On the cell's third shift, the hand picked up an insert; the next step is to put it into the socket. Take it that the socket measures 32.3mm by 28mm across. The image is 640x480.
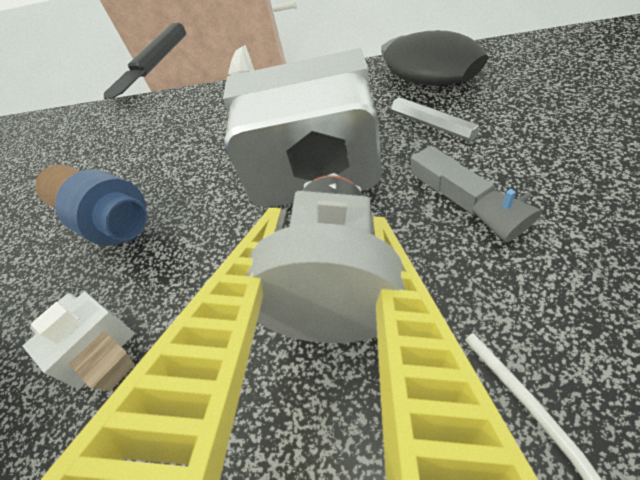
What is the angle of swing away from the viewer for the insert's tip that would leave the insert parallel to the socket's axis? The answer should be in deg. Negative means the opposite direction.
+1
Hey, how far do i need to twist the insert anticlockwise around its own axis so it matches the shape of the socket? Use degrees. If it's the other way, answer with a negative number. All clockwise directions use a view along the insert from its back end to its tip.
+13
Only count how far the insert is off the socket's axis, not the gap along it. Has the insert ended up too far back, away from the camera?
Yes
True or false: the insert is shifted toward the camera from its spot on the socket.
False
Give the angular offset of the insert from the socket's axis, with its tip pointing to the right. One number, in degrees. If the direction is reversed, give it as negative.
+8
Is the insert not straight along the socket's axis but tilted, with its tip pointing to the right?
yes
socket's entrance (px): [318, 159]
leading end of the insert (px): [331, 195]
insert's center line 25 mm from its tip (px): [328, 240]
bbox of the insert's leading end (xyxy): [305, 174, 359, 214]
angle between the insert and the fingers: 14°
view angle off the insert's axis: 45°
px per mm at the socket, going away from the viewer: 1.7
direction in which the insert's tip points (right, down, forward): [0.08, -0.78, 0.62]
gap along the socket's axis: 24.6 mm
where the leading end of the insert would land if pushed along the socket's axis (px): [327, 160]
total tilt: 8°
